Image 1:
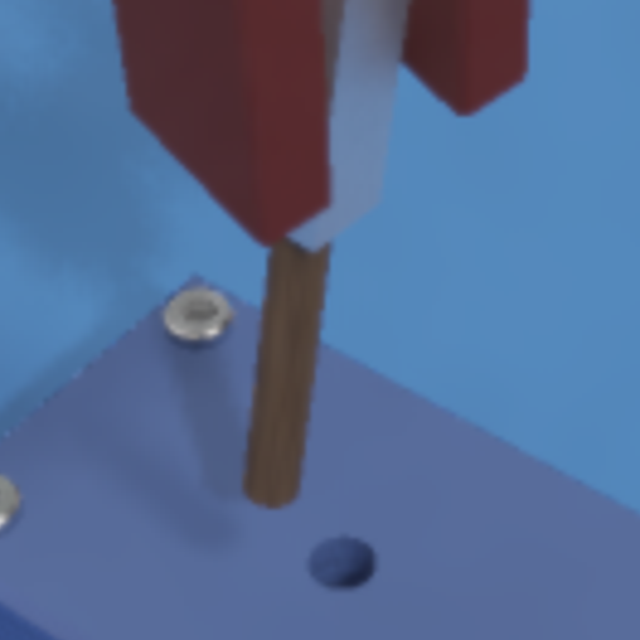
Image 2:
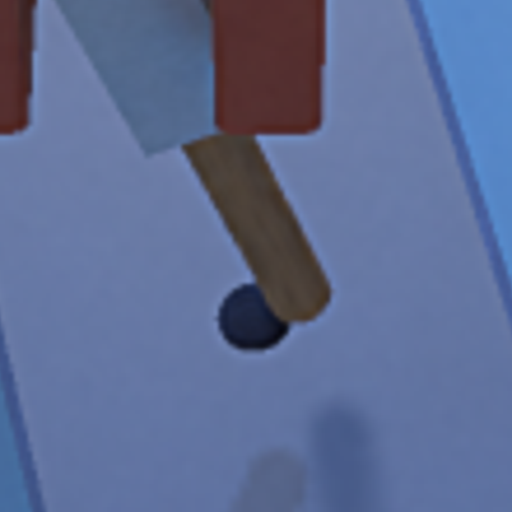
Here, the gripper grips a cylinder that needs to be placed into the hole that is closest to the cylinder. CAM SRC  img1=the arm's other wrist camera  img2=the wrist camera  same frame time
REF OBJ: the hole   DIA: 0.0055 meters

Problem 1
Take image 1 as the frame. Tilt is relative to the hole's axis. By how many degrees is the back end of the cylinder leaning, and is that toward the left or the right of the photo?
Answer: 8°, toward the right.
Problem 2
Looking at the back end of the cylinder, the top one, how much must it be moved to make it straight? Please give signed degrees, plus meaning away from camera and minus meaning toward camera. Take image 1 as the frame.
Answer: -2°
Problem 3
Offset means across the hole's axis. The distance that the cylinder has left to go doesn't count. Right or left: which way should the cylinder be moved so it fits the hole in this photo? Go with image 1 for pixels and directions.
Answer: right
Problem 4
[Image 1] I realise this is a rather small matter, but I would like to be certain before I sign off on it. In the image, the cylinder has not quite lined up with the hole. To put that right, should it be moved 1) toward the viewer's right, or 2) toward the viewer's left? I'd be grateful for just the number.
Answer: 1
